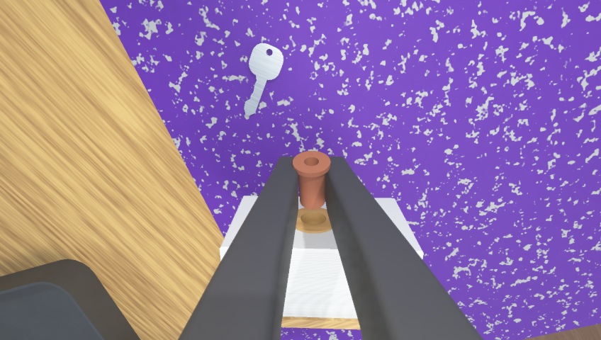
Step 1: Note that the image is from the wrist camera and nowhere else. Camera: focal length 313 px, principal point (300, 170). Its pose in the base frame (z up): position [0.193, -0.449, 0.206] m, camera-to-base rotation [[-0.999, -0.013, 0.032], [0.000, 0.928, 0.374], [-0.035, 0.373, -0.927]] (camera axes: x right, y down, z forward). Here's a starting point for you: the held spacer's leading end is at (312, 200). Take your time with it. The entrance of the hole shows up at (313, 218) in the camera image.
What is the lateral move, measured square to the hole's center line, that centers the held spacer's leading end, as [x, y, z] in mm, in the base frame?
[-0.6, 0.0, -3.7]

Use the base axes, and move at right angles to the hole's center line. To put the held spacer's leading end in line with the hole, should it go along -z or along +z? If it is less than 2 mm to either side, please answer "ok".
-z

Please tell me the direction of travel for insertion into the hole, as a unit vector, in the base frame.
[0.00, 1.00, 0.00]

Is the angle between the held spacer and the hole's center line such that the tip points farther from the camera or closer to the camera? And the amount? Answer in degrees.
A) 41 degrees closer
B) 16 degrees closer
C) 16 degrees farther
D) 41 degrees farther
C

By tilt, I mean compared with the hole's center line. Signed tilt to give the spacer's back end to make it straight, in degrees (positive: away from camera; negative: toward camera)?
+16°

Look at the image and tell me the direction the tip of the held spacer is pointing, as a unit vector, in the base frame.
[-0.03, 0.96, -0.27]

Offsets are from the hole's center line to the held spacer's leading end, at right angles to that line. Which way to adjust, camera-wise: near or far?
Far.

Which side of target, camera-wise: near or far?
Near.
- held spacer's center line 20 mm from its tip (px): (311, 164)
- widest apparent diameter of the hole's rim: 25 px
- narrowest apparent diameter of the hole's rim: 13 px
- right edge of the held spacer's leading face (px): (325, 200)
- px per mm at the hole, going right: 2.1
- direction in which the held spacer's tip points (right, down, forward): [0.04, 0.79, 0.61]
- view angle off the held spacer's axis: 47 degrees
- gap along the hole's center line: 11.4 mm
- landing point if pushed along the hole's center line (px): (312, 222)
